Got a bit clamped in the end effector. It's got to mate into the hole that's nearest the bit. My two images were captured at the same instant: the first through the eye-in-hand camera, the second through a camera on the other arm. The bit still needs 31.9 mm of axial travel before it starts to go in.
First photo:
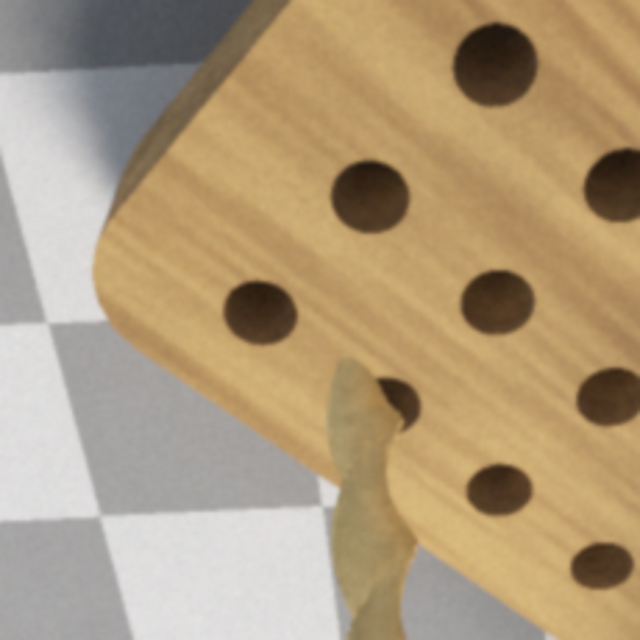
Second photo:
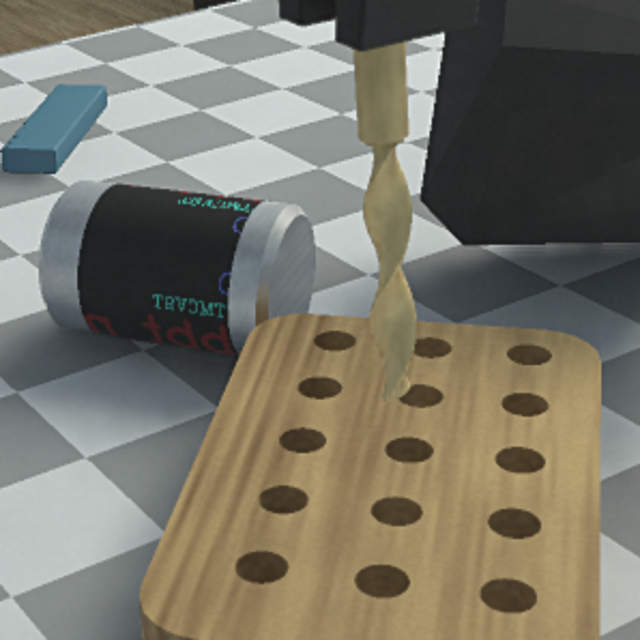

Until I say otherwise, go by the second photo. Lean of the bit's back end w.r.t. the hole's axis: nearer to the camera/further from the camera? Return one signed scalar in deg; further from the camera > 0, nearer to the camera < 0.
2

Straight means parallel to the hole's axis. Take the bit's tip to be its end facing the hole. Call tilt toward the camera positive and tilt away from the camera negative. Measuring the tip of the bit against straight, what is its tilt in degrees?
+2°

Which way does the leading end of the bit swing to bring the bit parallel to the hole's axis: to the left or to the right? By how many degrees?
Left, 4°

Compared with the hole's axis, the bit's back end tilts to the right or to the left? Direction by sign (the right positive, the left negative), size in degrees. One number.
-4
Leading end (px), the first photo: (361, 386)
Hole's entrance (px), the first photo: (370, 197)
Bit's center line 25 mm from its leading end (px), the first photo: (377, 578)
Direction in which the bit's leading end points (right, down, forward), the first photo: [-0.08, -0.63, 0.77]
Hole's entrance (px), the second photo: (382, 581)
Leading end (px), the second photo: (396, 391)
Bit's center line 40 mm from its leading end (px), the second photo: (382, 104)
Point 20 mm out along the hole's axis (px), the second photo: (385, 467)
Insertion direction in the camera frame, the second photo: [0.07, 0.85, 0.52]
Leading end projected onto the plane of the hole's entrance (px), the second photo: (389, 578)
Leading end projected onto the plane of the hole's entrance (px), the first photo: (370, 210)

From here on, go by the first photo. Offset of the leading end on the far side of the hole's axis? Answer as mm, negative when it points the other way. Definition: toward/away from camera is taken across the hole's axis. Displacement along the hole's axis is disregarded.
1.3

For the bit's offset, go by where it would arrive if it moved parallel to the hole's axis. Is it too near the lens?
No

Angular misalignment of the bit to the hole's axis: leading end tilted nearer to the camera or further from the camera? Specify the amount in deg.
Further, 2°

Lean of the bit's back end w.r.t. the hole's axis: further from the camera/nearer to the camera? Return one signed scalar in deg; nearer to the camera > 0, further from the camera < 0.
2
